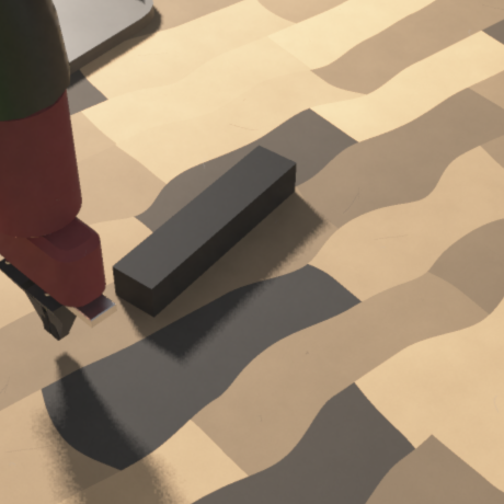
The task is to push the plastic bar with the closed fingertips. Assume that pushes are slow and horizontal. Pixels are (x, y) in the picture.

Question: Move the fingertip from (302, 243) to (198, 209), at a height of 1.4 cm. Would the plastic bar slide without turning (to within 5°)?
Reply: No.
